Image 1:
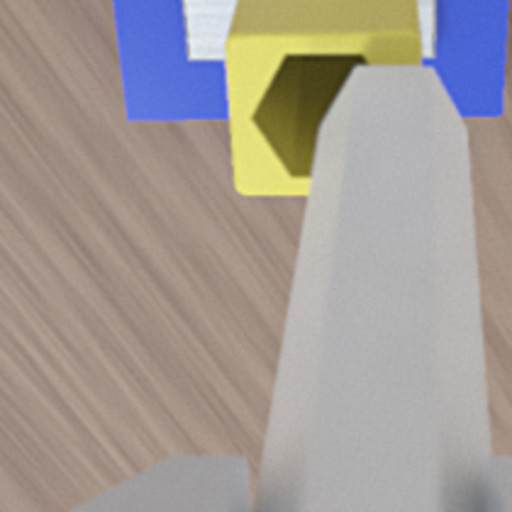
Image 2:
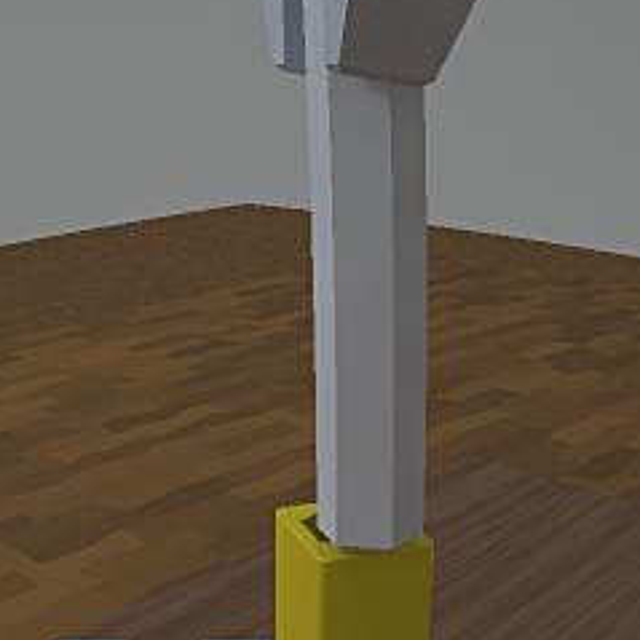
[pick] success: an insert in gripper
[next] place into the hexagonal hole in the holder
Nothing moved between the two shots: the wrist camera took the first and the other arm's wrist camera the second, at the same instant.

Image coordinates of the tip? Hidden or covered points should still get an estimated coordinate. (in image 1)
[393, 123]

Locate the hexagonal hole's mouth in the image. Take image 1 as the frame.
[325, 117]

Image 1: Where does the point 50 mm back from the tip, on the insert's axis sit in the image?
[382, 345]

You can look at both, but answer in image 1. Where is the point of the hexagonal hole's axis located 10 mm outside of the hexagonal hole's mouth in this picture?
[323, 150]

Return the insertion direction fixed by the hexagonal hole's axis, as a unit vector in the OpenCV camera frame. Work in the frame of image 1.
[0.00, -0.54, 0.84]

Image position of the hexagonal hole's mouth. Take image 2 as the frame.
[352, 524]

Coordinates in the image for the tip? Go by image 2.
[369, 536]

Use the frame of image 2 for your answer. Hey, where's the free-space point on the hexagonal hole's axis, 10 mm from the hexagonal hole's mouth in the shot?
[353, 469]

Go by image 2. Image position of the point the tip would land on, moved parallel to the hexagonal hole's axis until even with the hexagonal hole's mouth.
[369, 543]

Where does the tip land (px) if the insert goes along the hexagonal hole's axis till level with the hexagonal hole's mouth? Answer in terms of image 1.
[393, 119]

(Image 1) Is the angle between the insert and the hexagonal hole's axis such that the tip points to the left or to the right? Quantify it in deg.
Right, 2.1°

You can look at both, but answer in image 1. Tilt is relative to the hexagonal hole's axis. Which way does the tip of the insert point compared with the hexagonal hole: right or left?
Right

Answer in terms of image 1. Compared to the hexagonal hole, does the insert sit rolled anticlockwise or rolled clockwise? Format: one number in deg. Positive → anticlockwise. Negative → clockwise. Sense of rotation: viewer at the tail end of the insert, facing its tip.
-0.7

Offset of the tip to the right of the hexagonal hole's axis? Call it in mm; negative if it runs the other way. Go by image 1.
8.2

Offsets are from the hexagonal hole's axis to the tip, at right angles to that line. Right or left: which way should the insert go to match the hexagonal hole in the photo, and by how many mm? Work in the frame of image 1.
Left, 8.2 mm

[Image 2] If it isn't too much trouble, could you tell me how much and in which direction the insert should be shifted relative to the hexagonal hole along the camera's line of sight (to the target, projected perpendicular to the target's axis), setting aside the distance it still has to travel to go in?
7.7 mm away from the camera

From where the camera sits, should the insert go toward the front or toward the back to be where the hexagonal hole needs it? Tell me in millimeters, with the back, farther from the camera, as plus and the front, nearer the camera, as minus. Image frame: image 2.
+7.7 mm
